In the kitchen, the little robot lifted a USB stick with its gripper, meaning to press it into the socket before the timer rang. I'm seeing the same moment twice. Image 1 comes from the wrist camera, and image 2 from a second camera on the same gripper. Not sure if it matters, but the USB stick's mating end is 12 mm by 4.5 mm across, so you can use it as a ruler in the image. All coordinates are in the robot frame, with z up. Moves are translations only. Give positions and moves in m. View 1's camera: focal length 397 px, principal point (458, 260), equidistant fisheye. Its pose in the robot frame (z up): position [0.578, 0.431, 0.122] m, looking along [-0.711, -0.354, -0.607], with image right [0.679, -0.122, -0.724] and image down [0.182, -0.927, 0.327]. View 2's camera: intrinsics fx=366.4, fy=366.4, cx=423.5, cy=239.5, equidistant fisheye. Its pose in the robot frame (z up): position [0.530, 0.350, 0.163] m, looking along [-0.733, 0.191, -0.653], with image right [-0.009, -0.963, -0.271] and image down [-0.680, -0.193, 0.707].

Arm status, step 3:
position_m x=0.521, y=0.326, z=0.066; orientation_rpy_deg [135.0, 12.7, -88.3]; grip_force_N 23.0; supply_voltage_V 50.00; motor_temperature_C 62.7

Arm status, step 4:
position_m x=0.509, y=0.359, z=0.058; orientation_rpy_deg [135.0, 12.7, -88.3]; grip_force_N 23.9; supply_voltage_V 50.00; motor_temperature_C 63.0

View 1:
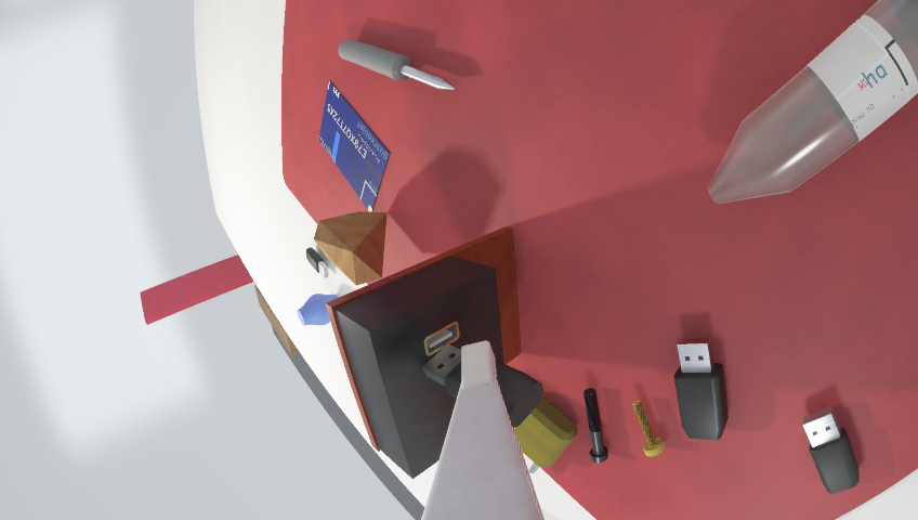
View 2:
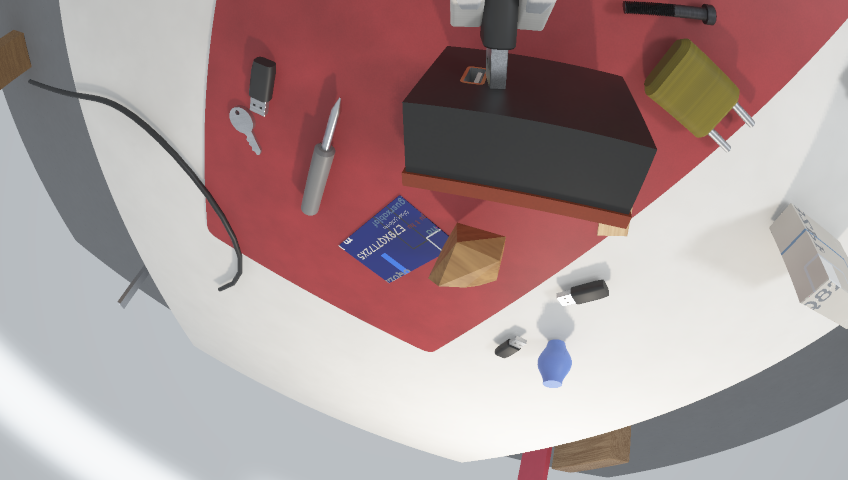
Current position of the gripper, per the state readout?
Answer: x=0.509, y=0.359, z=0.058
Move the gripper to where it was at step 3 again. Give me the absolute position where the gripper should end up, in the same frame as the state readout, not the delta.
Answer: x=0.521, y=0.326, z=0.066
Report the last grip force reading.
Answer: 23.9 N
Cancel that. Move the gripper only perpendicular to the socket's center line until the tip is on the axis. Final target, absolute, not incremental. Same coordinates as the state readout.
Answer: x=0.509, y=0.365, z=0.054
